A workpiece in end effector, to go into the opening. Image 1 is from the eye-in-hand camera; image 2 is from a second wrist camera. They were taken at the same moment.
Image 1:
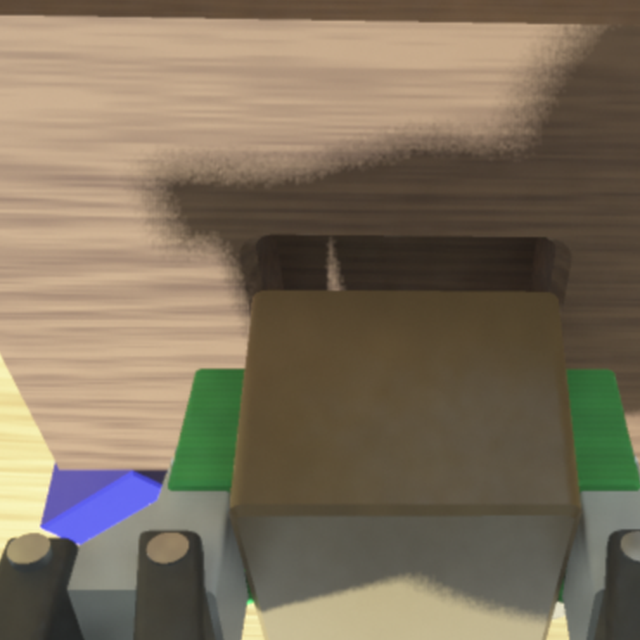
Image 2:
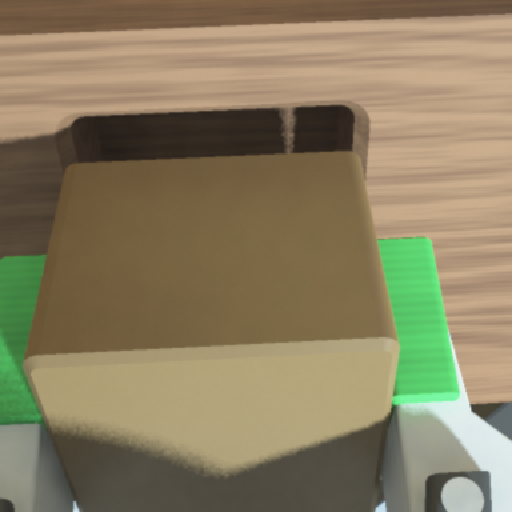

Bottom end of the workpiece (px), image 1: (406, 380)
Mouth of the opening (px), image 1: (406, 345)
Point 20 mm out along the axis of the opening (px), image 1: (405, 455)
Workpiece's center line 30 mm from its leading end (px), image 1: (406, 562)
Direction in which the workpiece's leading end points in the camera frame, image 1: [-0.02, -0.83, 0.56]
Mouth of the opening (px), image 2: (221, 225)
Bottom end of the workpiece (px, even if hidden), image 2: (221, 257)
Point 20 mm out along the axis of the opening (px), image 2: (222, 321)
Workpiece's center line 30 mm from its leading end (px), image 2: (222, 426)
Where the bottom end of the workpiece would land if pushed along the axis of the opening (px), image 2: (221, 226)
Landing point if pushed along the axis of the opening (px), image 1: (406, 344)
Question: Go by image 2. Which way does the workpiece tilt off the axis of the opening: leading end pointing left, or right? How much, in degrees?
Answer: 0°
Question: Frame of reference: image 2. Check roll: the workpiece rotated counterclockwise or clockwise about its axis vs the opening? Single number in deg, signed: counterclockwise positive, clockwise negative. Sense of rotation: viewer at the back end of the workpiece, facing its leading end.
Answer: 0
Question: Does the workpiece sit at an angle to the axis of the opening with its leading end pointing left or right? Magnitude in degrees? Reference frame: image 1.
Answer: 0°
